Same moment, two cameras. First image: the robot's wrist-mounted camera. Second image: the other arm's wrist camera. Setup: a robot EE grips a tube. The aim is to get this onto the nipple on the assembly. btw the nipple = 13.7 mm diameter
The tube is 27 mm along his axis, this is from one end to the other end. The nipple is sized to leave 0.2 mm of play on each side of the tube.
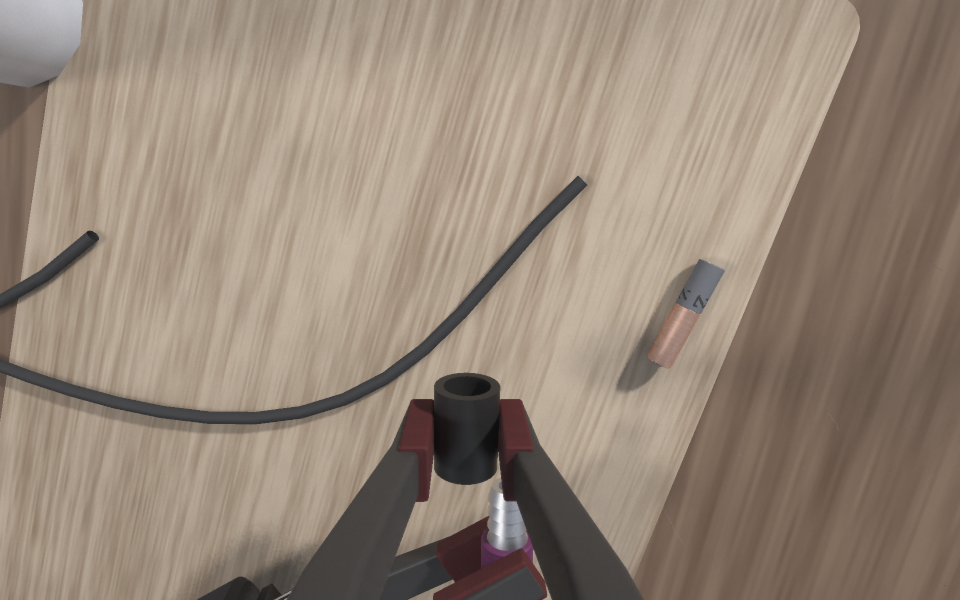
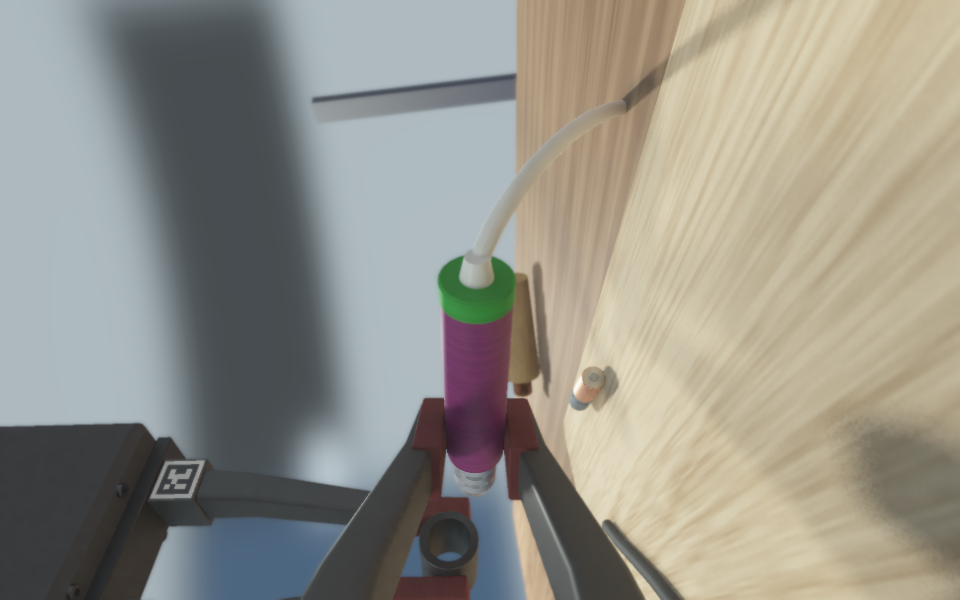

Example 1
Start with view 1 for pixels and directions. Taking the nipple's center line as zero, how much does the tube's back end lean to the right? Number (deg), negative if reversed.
1
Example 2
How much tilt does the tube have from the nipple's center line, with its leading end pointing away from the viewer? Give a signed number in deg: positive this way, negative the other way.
1
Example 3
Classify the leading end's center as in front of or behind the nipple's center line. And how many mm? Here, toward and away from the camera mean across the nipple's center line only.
8.9 mm in front
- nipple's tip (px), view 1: (508, 485)
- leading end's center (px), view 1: (465, 467)
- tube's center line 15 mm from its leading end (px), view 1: (466, 423)
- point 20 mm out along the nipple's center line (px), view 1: (510, 430)
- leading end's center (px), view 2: (448, 539)
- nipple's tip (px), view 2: (474, 481)
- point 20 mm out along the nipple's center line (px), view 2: (474, 510)
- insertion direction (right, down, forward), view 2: [0.01, -0.73, -0.69]
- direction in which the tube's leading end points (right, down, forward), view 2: [0.02, -0.71, -0.70]
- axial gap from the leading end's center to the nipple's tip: 11.7 mm
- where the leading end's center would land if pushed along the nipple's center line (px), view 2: (448, 522)
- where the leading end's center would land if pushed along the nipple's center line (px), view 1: (465, 500)
